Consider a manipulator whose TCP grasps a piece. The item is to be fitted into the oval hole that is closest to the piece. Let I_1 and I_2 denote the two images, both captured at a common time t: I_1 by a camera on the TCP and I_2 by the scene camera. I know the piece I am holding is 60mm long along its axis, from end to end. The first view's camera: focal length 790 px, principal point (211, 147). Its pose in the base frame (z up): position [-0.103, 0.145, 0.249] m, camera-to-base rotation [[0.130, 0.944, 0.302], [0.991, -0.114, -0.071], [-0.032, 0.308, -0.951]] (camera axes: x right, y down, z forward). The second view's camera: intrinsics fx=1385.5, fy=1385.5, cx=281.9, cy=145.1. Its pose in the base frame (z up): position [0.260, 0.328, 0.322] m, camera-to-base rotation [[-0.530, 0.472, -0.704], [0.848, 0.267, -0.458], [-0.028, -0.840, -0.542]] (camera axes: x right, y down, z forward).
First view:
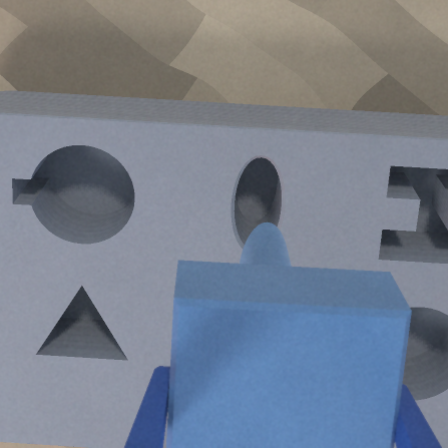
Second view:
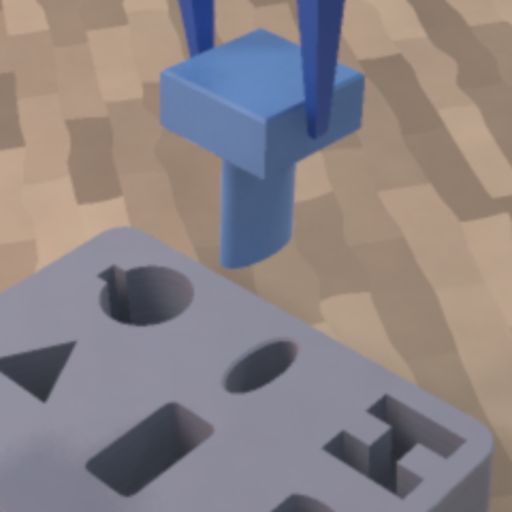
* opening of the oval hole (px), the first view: (258, 206)
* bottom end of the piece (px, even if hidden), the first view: (262, 275)
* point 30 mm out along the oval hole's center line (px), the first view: (260, 248)
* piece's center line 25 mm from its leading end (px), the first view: (269, 321)
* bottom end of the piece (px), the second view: (256, 250)
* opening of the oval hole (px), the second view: (261, 364)
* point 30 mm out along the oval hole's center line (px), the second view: (258, 290)
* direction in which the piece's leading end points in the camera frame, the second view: [-0.04, 0.86, 0.51]
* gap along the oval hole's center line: 45.4 mm
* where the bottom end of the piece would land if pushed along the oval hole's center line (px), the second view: (262, 364)
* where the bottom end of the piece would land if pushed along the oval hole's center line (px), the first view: (258, 206)
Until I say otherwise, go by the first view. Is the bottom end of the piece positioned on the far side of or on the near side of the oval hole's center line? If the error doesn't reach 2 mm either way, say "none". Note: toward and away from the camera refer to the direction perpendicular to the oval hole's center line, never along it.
none
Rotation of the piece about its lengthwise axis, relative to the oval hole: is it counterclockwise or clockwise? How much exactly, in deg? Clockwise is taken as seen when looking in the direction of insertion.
0 degrees
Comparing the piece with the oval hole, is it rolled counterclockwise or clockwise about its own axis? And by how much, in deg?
0 degrees
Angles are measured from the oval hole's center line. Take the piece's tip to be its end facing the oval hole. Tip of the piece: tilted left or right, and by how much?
Left by 2°
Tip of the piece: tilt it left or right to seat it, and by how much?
Right by 2°
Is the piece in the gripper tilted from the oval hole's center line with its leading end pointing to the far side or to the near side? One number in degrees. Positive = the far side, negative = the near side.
4
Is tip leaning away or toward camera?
away
